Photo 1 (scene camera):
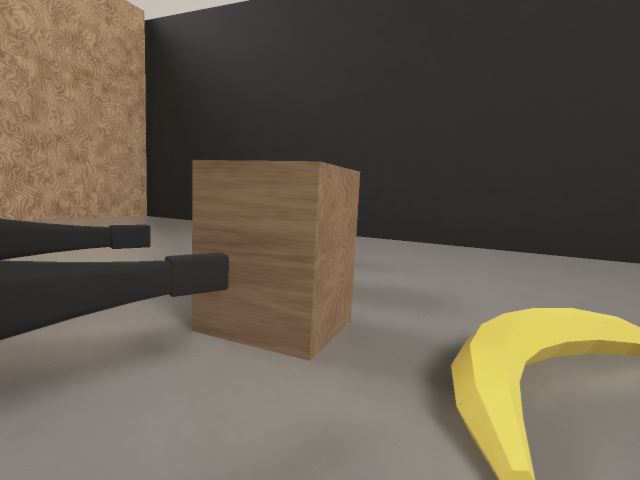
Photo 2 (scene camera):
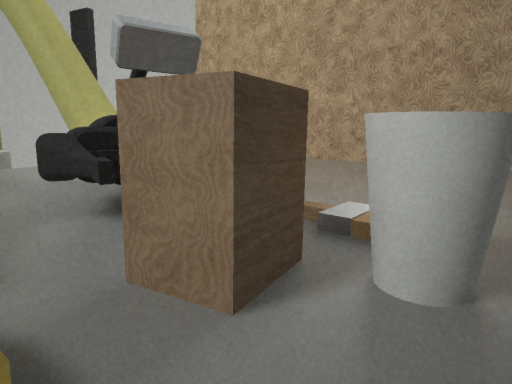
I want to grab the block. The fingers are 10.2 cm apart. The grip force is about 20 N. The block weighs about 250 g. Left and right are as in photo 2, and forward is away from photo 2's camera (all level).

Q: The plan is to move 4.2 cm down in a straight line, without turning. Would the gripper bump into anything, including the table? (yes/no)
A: yes
